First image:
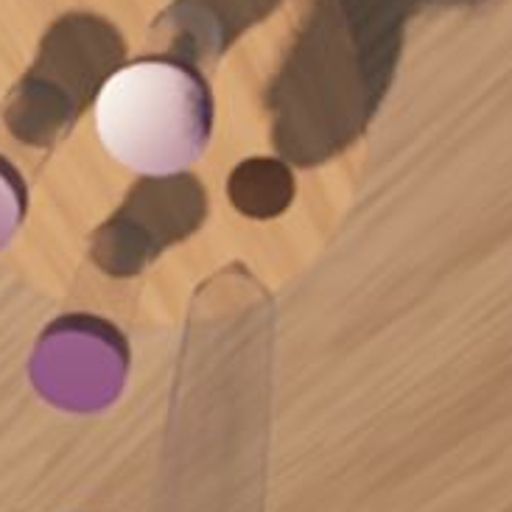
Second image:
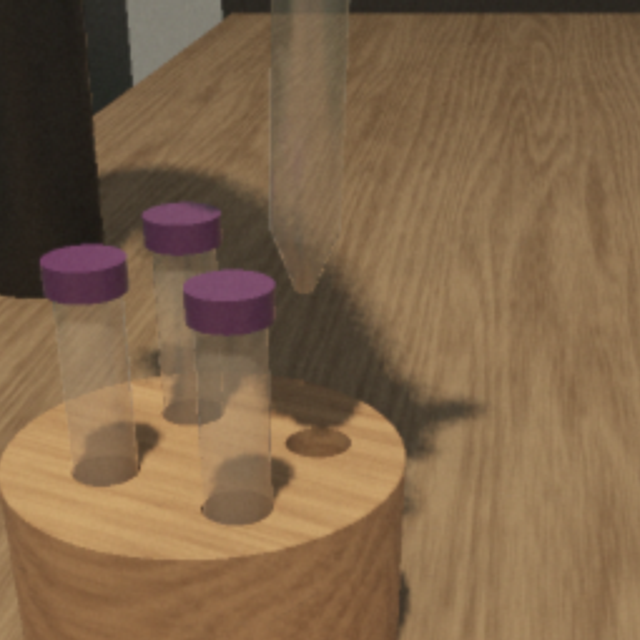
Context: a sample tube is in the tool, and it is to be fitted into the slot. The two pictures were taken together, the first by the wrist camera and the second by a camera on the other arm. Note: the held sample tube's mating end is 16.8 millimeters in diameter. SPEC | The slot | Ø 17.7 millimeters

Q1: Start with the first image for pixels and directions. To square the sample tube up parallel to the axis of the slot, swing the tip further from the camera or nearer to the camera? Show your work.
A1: If it were straight, the sample tube would be seen about 29° from end-on
It's seen about 33° from end-on
Its tail end leans 33 - 29 = 4° further from the camera, so its tip points nearer to the camera
Final answer: Further
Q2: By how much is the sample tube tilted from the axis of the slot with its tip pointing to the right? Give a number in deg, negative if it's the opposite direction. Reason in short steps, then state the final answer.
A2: Tip at (237, 268)
50 mm back along its center line: (215, 440)
If it were straight, that would be at (222, 422)
The difference has a component of 5.7 px to the left
At about 6.43 px/mm, that's 5.7 / 6.43 = 0.9 mm
Its tail end leans asin(0.9 / 50) = 1° that way, so its tip points to the right
Final answer: +1
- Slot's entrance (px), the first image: (261, 188)
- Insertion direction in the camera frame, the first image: [0.05, -0.46, 0.89]
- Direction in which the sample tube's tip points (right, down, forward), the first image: [0.07, -0.52, 0.85]
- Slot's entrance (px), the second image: (318, 442)
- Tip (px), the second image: (304, 290)
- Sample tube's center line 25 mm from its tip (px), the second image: (306, 188)
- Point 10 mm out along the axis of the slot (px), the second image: (318, 408)
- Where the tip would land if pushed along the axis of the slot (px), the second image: (305, 446)
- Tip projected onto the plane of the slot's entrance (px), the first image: (245, 186)
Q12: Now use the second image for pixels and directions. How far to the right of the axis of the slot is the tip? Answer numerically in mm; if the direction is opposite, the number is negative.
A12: -3.6
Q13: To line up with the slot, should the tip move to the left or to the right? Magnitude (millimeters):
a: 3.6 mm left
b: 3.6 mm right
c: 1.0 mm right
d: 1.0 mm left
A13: b
